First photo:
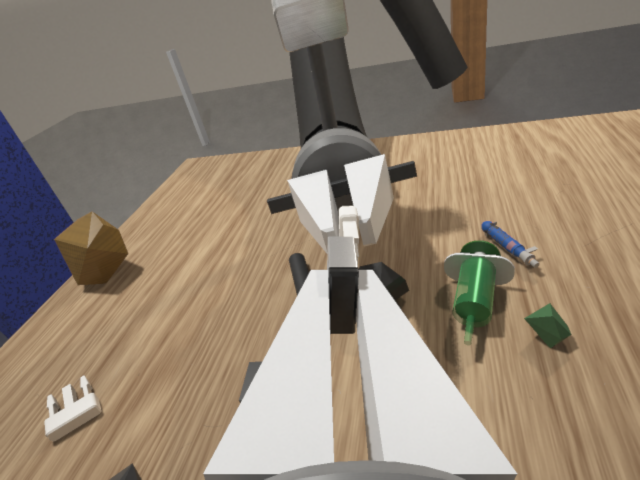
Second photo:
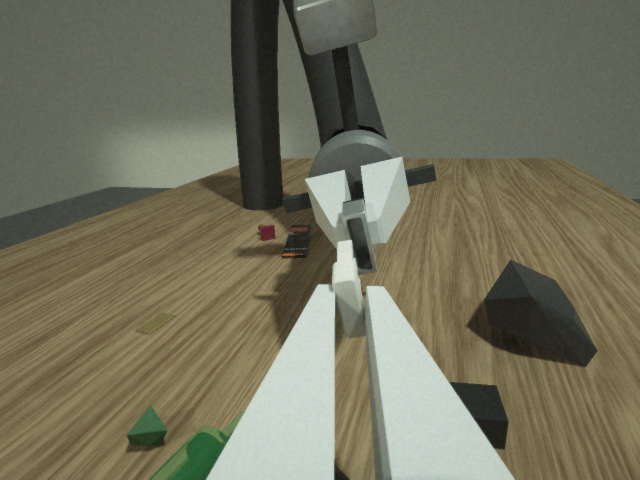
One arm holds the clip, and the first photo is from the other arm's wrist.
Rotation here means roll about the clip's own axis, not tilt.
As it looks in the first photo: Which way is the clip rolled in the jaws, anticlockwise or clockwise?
Clockwise
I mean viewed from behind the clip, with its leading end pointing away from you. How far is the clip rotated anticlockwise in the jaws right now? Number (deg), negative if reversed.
13
